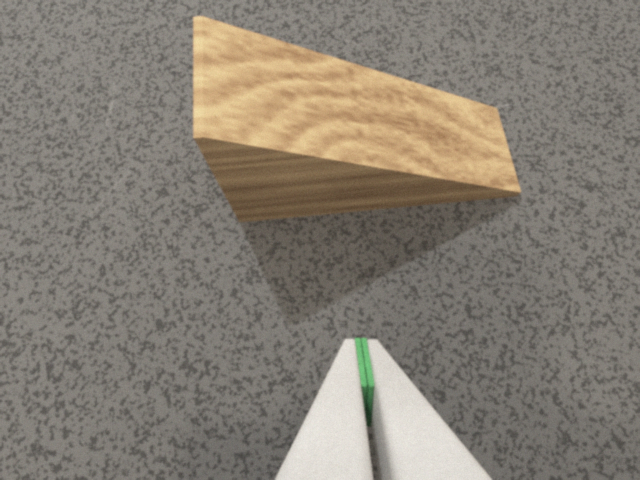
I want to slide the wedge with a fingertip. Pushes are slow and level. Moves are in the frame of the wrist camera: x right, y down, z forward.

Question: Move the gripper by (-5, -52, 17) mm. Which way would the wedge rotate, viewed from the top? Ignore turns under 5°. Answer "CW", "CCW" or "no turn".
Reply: no turn

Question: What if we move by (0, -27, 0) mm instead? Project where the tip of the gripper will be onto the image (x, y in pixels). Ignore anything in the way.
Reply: (359, 249)
